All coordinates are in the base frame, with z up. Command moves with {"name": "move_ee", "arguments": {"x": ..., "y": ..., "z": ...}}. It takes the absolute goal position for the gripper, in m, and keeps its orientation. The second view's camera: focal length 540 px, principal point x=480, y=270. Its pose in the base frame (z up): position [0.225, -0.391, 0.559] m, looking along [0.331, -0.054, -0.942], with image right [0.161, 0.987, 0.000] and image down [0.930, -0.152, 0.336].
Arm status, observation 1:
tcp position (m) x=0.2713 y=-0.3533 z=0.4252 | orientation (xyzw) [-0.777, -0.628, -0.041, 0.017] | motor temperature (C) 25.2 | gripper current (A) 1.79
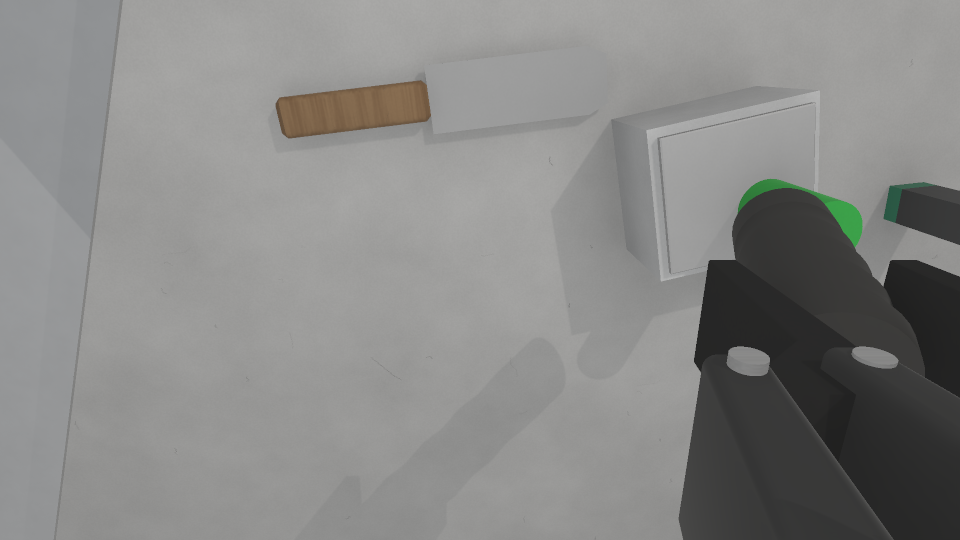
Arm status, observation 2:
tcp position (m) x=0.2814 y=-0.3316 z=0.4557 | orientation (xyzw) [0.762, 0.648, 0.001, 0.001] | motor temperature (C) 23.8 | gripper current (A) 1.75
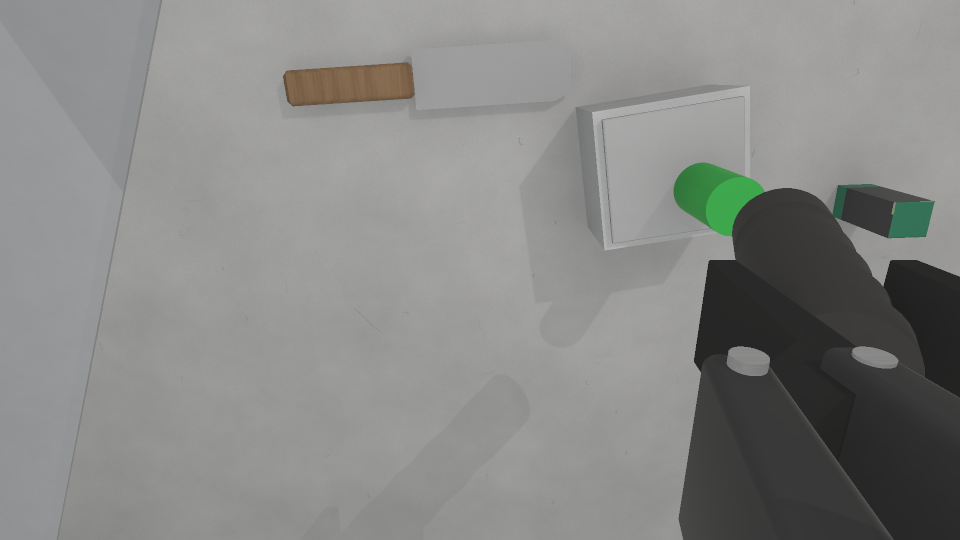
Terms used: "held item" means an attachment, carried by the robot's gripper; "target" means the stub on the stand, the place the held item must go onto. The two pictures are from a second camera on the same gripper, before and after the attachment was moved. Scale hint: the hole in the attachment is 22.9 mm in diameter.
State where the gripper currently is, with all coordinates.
x=0.2814 y=-0.3316 z=0.4557
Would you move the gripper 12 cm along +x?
{"name": "move_ee", "arguments": {"x": 0.4014, "y": -0.3316, "z": 0.4557}}
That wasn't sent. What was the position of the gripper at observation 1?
x=0.2713 y=-0.3533 z=0.4252
